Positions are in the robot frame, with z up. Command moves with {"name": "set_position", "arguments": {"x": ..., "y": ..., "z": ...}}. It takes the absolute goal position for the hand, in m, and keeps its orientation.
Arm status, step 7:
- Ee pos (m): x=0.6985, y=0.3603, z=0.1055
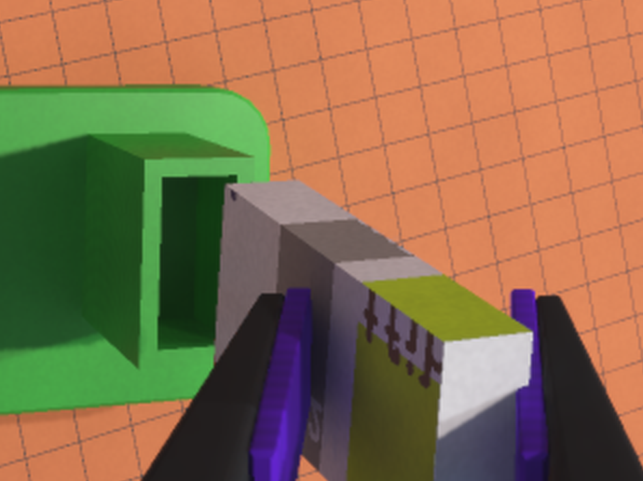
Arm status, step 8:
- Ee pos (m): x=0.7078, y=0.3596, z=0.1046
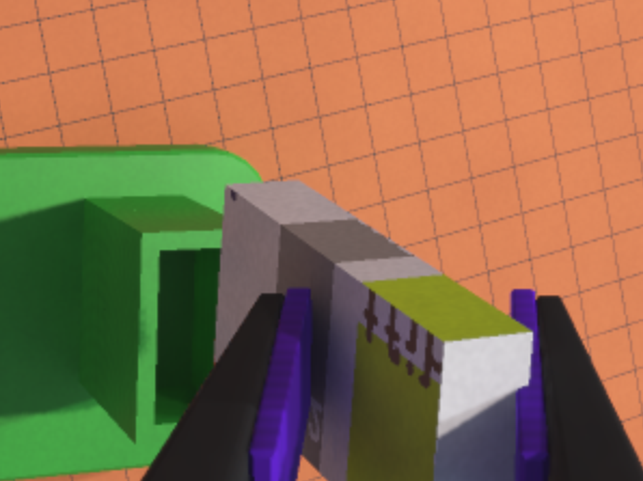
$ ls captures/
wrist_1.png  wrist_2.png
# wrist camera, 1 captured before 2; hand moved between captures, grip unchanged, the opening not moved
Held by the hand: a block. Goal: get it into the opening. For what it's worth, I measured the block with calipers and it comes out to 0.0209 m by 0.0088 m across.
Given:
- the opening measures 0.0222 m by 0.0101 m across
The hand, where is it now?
x=0.7078, y=0.3596, z=0.1046

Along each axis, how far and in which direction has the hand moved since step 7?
x=0.0093, y=-0.0007, z=-0.0009
